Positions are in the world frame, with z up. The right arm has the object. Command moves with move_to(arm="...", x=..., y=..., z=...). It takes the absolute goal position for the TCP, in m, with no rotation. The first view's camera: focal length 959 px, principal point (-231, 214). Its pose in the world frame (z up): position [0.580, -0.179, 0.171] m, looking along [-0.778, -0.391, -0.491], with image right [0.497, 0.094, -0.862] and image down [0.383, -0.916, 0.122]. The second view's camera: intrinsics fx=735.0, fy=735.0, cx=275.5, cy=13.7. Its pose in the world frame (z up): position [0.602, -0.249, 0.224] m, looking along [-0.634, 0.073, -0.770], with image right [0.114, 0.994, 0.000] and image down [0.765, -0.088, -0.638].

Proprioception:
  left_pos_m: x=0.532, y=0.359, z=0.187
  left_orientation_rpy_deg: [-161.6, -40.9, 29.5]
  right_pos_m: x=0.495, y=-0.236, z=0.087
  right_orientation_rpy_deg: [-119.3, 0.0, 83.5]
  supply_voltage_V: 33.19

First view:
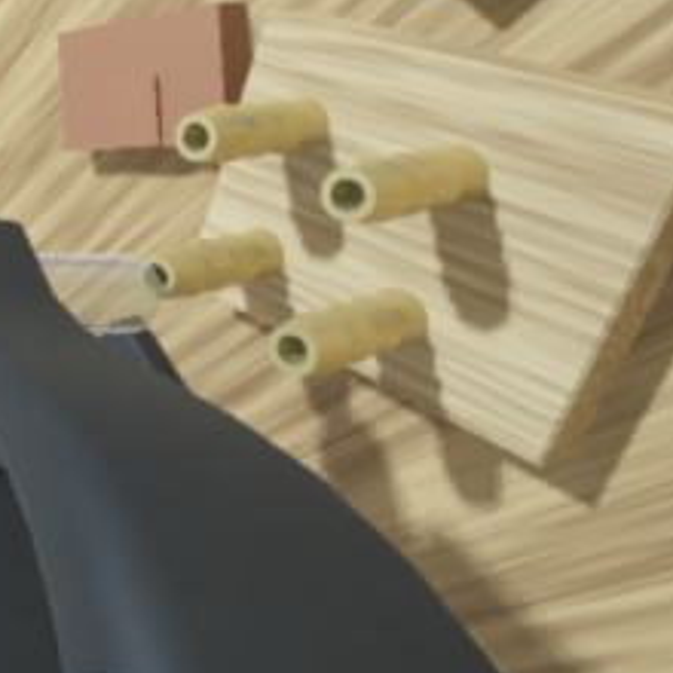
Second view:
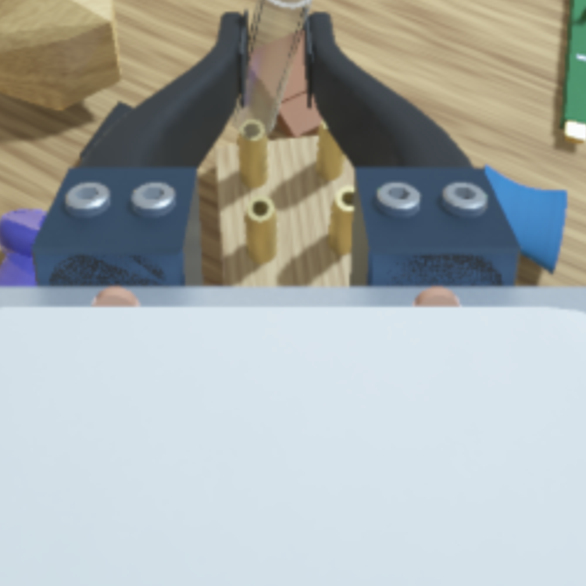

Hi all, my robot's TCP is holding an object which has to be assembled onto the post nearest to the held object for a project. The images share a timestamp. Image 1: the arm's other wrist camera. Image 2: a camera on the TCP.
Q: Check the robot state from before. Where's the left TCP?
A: x=0.532, y=0.359, z=0.187

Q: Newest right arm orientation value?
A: [-119.3, 0.0, 83.5]

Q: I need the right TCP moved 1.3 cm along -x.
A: move_to(arm="right", x=0.482, y=-0.236, z=0.087)
